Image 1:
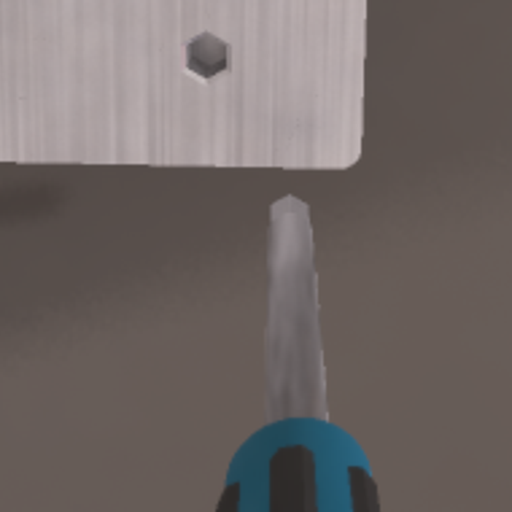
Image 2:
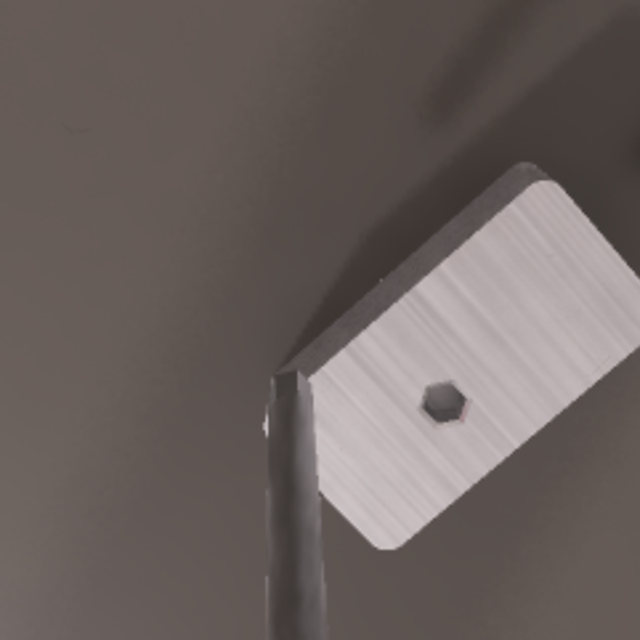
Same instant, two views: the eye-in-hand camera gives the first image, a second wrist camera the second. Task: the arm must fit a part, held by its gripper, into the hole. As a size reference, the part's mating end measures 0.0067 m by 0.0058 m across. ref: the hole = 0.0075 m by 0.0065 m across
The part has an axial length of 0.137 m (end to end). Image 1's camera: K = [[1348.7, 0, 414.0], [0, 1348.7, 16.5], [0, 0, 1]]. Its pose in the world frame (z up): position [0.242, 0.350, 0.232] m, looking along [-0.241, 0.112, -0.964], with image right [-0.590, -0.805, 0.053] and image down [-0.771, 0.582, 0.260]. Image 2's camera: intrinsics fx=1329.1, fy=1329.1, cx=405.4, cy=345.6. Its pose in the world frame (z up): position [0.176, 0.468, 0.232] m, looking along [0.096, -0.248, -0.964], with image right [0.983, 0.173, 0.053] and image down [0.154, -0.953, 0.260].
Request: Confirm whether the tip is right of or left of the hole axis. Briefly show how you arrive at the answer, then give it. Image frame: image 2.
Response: Tip at (290, 388), hole at (445, 405)
Gap along the axis ≈ 11.8 mm
Pushed straight in, it lands at (292, 367)
Its miss has a component of 147.9 px left
Scale that way ≈ 6.09 px/mm
Offset = 147.9 / 6.09 = 24.3 mm
=> left
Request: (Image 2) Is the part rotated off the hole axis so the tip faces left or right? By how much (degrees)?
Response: left, 2°
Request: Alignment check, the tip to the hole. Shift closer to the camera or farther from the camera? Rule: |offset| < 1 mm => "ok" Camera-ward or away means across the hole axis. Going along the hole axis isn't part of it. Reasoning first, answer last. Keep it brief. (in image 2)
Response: Image 2: tip at (290, 388), hole at (445, 405)
Image 1: tip at (289, 214), hole at (206, 58)
Let g be the gap along the axis, d the offset away from image 2's camera, and s the offset to the right in image 2
s ≈ -24.3 mm
In image 2 it looks -8.7 mm out along the axis: 0.31 g + 0.93 d + 0.17 s = -8.7
In image 1 it looks 19.3 mm out along the axis: 0.3 g - 0.9 d - 0.32 s = 19.3
Solving: g = 11.8 mm, d = -8.9 mm
=> farther
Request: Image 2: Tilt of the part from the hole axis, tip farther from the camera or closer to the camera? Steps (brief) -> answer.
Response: Tip at (290, 388)
50 mm back along its center line: (294, 552)
If it were straight, that would be at (278, 511)
The difference has a component of 43.5 px farther from the camera
At about 7.82 px/mm, that's 43.5 / 7.82 = 5.6 mm
Its rear end leans asin(5.6 / 50) = 6° that way, so its tip points closer to the camera
=> closer
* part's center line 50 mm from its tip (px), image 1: (293, 338)
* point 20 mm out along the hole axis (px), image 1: (192, 98)
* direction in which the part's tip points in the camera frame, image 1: [-0.10, -0.16, 0.98]
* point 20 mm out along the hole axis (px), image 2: (455, 445)
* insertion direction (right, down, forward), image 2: [-0.05, -0.26, 0.96]
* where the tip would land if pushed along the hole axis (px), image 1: (291, 185)
